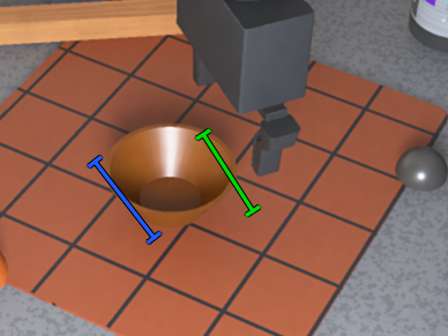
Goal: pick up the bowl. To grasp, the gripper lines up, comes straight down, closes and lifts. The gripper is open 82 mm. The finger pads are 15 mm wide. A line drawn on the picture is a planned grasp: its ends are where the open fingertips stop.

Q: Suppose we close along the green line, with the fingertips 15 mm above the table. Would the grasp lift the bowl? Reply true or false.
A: false
